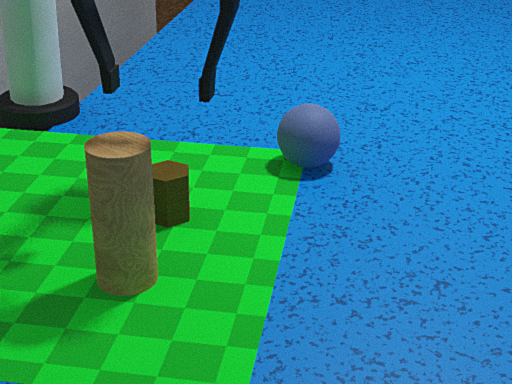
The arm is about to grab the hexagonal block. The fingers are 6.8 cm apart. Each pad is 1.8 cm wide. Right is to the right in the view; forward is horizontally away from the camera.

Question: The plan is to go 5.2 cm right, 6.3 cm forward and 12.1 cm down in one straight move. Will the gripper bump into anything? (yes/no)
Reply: yes
